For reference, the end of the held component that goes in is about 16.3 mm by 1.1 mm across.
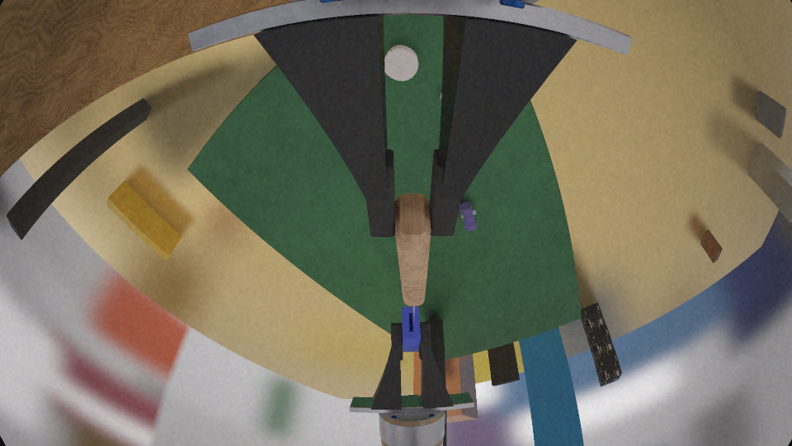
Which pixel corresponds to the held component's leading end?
[413, 314]
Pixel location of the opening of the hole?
[410, 321]
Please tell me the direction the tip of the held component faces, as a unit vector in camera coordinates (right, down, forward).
[0.06, 0.56, 0.83]
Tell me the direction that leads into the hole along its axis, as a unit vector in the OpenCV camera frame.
[0.02, 0.70, 0.72]
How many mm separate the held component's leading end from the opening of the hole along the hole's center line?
10.7 mm
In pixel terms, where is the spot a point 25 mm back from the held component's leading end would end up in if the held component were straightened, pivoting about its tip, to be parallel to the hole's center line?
[414, 301]
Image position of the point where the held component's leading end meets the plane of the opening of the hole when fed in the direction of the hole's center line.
[413, 319]
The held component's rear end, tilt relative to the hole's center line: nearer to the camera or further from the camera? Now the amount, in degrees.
nearer, 10°
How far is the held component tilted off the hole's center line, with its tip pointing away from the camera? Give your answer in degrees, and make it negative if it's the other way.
+10
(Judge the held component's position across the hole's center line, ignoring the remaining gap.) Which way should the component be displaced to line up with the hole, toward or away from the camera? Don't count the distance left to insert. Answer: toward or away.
toward
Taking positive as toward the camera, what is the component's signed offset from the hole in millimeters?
-2.3 mm
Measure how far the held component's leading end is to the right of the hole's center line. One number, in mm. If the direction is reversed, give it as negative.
+2.0
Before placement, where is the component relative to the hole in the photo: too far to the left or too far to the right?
It's too far to the right.
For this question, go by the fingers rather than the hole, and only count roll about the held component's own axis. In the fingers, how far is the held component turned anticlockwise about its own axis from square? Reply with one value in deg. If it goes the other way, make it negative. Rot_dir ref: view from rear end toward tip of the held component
0
